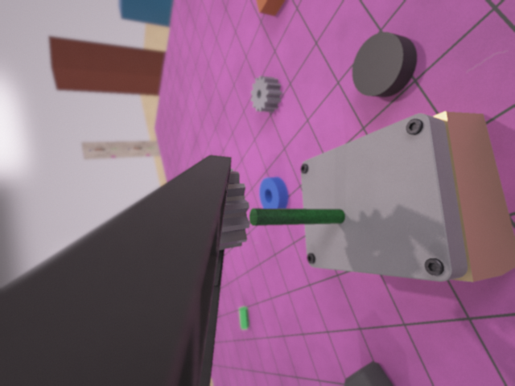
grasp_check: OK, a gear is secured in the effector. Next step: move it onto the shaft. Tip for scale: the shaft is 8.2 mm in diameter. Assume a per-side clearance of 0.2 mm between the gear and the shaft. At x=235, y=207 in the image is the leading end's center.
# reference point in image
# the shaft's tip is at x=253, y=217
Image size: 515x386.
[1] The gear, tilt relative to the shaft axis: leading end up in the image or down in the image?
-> Up
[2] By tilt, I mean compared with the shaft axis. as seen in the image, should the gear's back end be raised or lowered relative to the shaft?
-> it should be raised.
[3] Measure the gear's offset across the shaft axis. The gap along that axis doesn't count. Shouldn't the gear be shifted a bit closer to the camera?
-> No
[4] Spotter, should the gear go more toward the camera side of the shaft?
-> No
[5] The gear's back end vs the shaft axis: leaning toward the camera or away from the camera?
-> Away
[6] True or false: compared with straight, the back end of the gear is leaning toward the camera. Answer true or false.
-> false
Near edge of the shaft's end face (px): x=257, y=217
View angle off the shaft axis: 63°
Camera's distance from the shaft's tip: 12.7 cm
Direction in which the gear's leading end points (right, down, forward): [0.91, -0.09, 0.39]
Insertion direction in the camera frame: [0.88, 0.03, 0.47]
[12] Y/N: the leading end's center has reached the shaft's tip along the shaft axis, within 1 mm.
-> No
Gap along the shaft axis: 10 mm
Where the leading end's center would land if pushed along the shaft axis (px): x=255, y=207
